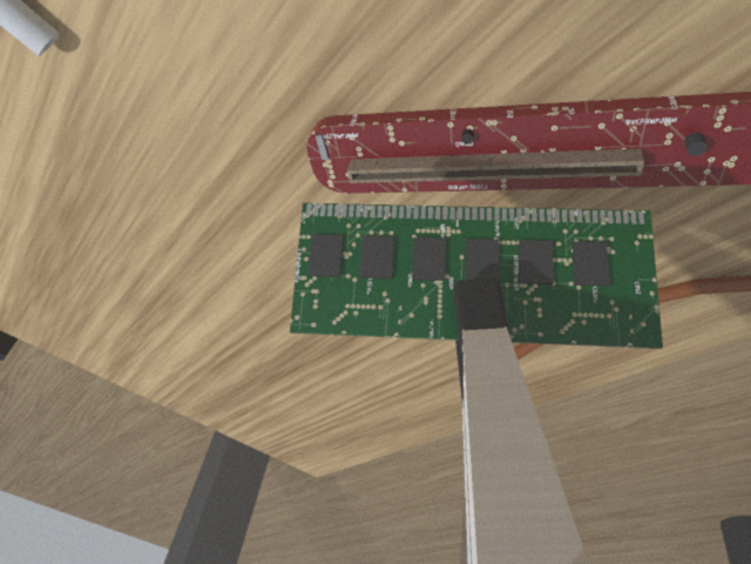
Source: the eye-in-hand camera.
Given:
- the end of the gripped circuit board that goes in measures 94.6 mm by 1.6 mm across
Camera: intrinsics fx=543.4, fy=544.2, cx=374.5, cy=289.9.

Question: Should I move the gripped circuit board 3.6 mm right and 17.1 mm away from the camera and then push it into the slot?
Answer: No. Swing the gripped circuit board's tail end 3.7° left and 24.5° toward the camera, pivoting on its leading end. Roll it 8.5° counterclockwise, as seen from its tail end. Then make that move, and slide it straight in.

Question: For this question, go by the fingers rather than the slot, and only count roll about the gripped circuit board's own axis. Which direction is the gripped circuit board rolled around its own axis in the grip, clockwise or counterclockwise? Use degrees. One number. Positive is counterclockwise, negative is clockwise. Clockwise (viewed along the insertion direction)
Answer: -4.4
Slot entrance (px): [486, 173]
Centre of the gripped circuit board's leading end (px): [471, 207]
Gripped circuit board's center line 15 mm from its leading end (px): [471, 258]
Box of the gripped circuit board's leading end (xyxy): [311, 202, 641, 212]
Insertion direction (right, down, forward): [0.17, -0.75, 0.63]
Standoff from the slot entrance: 37.9 mm
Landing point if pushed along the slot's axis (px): [478, 129]
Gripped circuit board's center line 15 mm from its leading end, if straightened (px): [468, 245]
